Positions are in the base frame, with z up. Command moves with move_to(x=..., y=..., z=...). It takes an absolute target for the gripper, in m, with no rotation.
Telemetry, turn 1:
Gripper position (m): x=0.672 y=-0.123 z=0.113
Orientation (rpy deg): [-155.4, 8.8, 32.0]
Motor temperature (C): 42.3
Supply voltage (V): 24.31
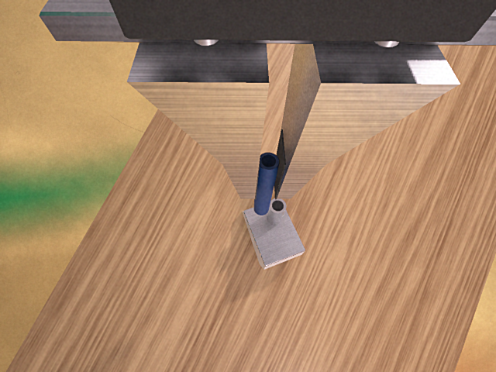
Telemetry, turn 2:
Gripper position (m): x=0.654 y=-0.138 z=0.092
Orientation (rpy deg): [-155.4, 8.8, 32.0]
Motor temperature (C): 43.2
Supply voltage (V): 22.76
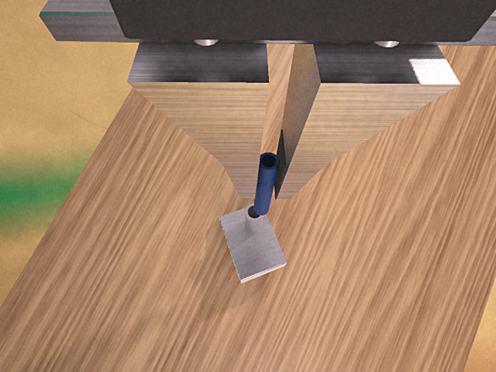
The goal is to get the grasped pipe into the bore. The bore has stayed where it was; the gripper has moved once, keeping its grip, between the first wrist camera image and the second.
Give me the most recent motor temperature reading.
43.2 C

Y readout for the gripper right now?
-0.138 m

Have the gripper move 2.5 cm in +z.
move_to(x=0.654, y=-0.138, z=0.117)
